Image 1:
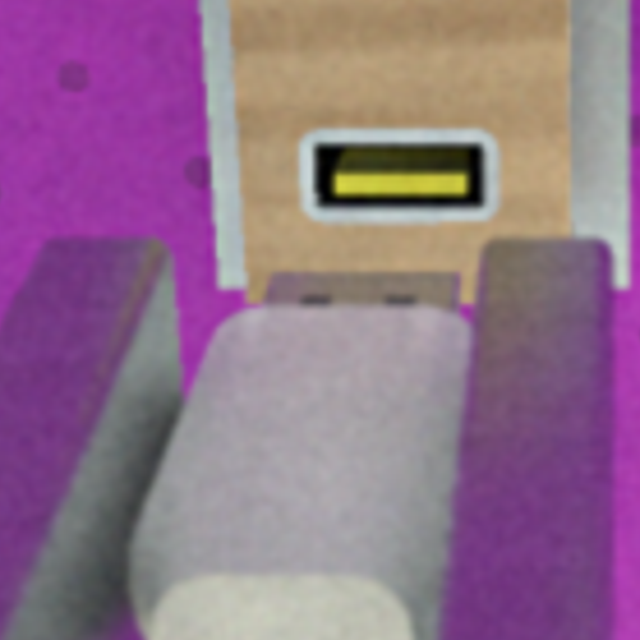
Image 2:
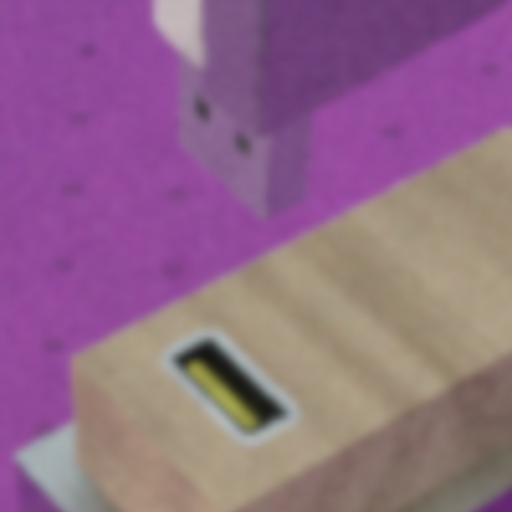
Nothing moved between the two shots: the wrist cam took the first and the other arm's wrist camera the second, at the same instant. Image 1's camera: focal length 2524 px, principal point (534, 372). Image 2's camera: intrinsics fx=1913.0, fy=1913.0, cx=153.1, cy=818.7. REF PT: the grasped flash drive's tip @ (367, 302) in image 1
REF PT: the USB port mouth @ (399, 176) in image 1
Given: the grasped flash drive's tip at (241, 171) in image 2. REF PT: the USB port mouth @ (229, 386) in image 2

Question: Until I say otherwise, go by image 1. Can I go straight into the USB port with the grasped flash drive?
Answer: Yes. It's lined up and straight, so slide it straight in.

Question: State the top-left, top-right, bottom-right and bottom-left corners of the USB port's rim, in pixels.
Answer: (311, 142), (484, 142), (486, 209), (315, 209)

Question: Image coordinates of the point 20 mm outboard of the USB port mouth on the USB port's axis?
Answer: (375, 272)

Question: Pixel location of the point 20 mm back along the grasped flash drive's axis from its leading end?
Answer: (335, 430)

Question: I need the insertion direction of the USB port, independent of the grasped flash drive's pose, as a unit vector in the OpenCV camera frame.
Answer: [0.03, -0.39, 0.92]

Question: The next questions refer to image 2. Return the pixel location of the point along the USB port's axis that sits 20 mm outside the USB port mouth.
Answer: (238, 221)

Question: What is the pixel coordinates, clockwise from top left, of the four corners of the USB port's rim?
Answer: (167, 358), (210, 335), (291, 414), (248, 438)

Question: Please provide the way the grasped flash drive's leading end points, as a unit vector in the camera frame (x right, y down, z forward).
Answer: [-0.01, 0.51, 0.86]

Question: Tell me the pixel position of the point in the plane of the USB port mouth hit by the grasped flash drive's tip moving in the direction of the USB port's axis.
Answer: (228, 386)

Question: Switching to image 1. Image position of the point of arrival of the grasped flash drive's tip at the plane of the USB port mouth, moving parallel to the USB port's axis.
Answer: (398, 176)
